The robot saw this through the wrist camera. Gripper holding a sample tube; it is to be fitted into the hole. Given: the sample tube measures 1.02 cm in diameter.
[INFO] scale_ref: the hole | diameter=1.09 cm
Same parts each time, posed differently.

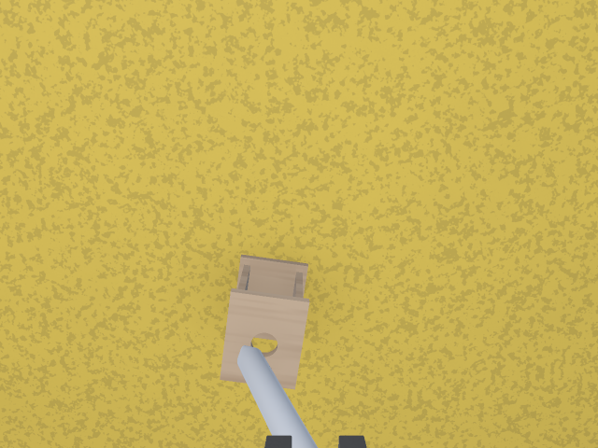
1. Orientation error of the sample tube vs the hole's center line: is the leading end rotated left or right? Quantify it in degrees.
left, 19.3°
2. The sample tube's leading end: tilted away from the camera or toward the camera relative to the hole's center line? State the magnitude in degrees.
away, 4.3°

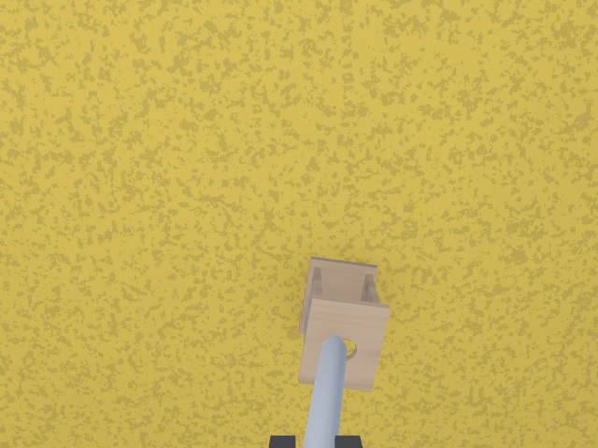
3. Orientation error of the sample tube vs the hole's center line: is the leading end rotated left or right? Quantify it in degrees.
right, 7.1°
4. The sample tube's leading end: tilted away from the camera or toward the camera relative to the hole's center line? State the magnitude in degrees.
away, 2.6°

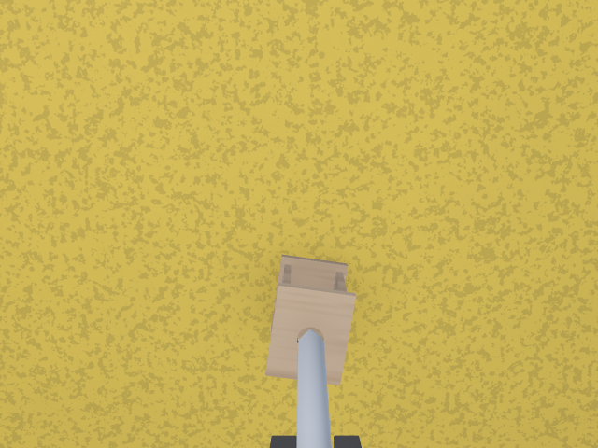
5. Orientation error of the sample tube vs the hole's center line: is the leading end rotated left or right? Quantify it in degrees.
right, 0.4°
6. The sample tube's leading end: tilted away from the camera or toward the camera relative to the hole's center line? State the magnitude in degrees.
toward, 6.1°

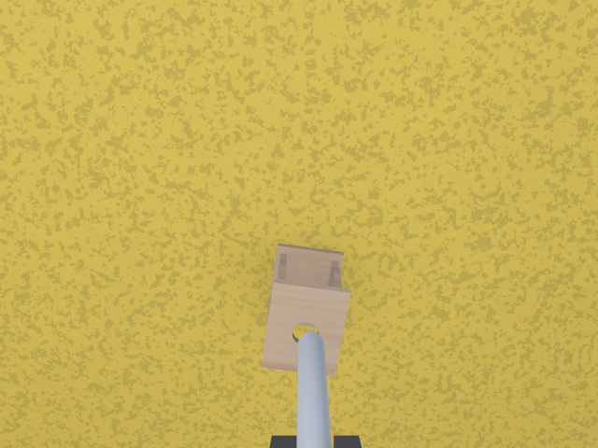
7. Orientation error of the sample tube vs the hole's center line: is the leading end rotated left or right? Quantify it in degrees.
0.0°
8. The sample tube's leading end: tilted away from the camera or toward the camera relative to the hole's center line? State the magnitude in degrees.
0.0°
